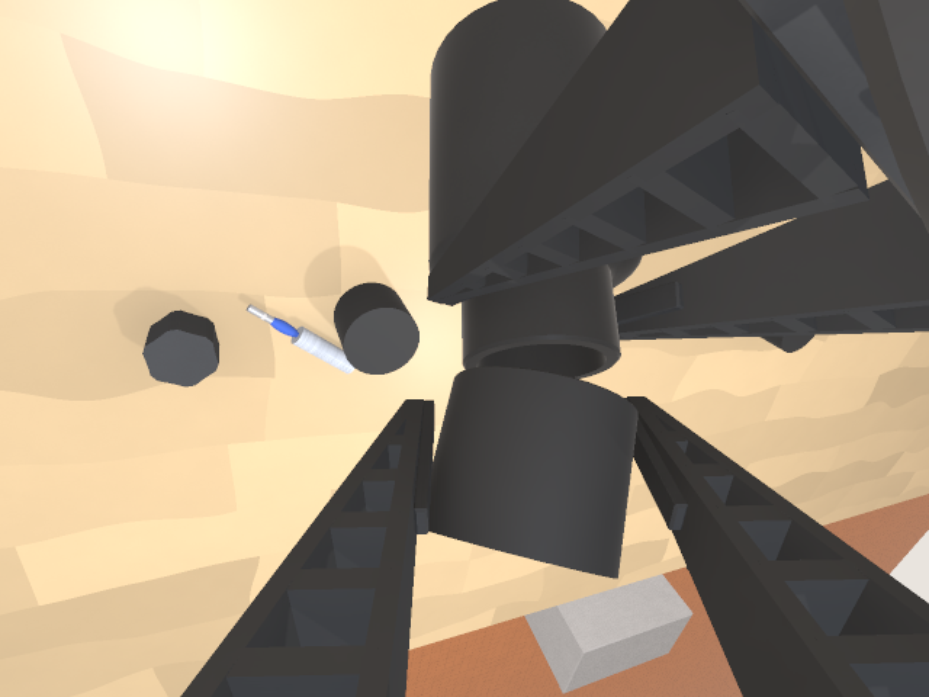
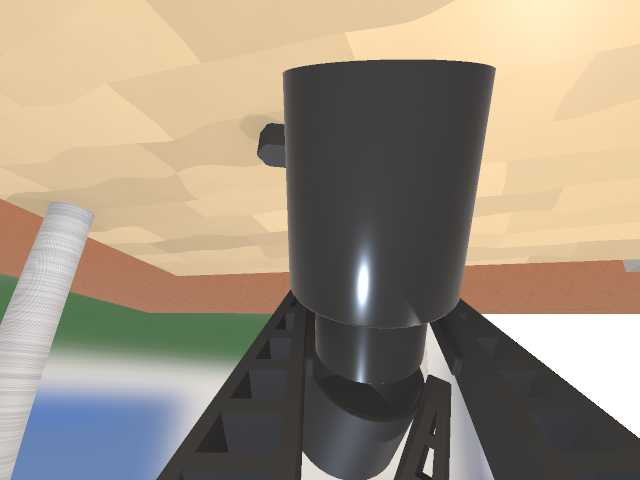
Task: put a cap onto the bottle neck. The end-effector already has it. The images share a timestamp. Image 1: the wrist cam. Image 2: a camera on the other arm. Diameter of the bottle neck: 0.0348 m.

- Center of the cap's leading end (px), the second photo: (367,366)
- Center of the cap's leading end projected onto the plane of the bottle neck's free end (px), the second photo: (368,346)
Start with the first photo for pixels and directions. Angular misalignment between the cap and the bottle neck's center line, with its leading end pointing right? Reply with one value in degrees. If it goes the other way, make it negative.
14
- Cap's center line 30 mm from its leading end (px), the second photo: (346,421)
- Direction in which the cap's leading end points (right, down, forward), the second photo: [0.20, -0.86, -0.46]
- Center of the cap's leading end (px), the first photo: (542,399)
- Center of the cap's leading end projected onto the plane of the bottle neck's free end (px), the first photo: (540,365)
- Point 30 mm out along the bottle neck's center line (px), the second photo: (364,416)
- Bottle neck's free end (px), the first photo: (540,365)
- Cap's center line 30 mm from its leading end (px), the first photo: (515,543)
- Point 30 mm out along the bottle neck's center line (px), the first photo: (549,506)
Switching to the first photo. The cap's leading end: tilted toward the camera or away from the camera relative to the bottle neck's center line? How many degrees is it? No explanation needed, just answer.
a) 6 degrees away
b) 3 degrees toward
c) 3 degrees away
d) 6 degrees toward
c
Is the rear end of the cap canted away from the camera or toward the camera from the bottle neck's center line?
Toward
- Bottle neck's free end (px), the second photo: (368,346)
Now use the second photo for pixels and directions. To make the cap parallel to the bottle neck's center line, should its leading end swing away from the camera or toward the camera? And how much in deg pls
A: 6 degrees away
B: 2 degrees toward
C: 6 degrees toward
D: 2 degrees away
A
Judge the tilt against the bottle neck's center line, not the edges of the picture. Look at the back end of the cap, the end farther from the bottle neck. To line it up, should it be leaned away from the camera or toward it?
Toward it
